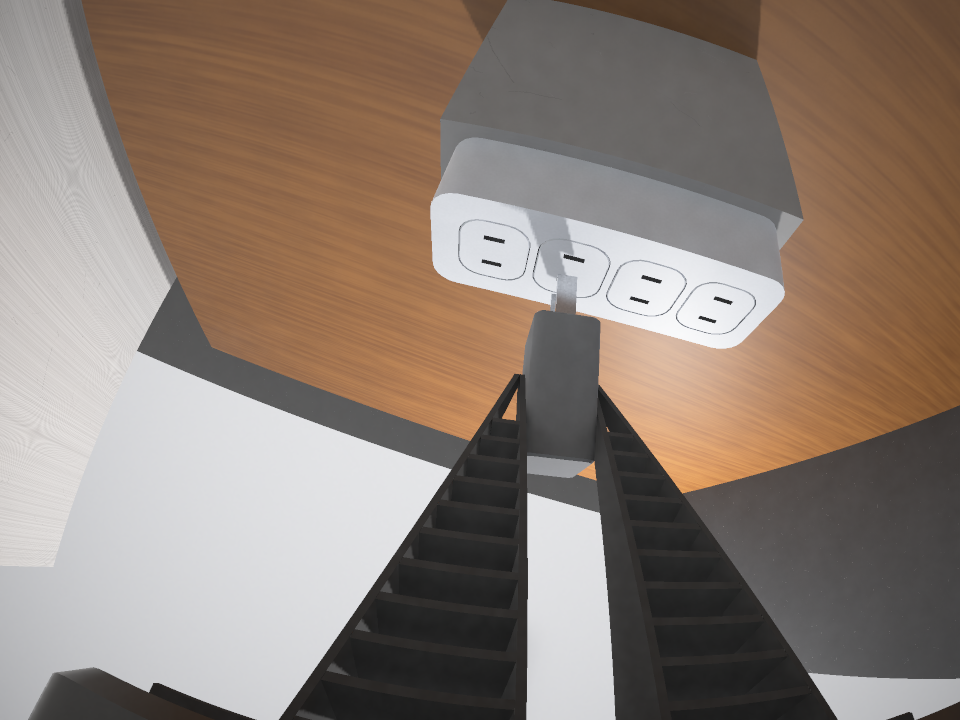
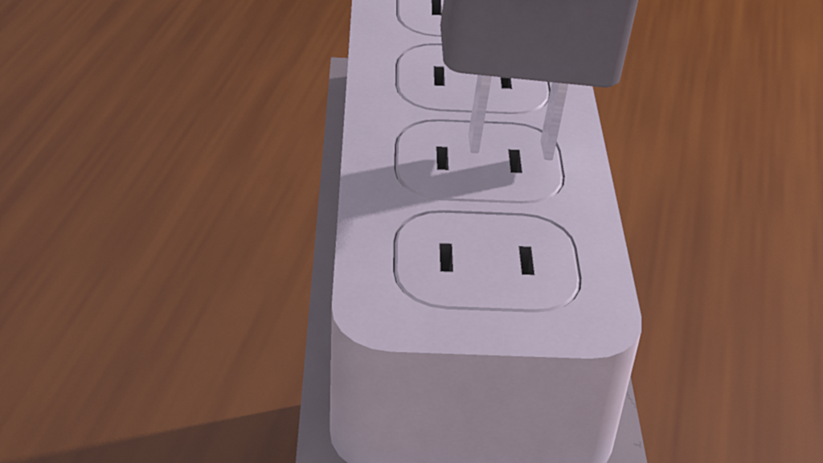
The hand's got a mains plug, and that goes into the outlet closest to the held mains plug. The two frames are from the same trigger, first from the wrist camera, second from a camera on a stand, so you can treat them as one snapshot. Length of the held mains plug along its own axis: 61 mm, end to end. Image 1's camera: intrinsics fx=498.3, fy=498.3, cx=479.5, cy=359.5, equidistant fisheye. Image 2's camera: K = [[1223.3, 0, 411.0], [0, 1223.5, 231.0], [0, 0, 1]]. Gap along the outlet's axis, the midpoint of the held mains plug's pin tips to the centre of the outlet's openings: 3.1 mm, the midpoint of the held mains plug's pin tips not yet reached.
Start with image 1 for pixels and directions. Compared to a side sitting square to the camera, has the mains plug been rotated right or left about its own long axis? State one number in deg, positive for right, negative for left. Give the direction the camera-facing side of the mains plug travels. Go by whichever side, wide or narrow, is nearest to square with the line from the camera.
9
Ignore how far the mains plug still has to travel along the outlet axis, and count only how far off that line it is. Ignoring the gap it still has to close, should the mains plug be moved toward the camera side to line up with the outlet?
Yes
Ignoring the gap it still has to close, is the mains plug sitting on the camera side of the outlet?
No
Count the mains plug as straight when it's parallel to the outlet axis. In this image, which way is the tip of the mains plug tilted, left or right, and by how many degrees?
Left, 6 degrees
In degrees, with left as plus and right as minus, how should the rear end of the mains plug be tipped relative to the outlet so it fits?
+6°
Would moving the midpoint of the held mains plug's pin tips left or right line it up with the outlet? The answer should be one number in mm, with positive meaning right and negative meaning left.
1.1
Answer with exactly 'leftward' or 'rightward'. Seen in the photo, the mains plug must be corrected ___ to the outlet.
rightward
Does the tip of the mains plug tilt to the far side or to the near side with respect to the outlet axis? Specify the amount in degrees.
Near side, 4°
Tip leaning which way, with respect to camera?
Toward the camera.
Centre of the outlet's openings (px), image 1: [570, 270]
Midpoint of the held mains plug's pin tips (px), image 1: [563, 285]
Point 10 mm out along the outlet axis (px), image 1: [565, 294]
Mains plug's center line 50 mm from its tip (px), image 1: [553, 431]
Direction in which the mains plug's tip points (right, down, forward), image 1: [0.13, -0.92, 0.38]
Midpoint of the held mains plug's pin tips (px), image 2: [509, 148]
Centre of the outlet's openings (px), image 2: [478, 159]
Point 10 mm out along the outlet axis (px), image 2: [484, 112]
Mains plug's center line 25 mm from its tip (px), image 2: [534, 13]
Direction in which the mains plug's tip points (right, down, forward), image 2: [-0.12, 0.83, 0.54]
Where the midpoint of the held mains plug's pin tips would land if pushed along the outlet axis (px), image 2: [507, 163]
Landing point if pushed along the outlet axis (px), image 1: [565, 278]
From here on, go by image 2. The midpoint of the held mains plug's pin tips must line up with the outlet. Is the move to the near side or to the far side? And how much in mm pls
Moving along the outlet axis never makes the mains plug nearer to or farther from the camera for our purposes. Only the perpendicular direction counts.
Far side, 0.1 mm
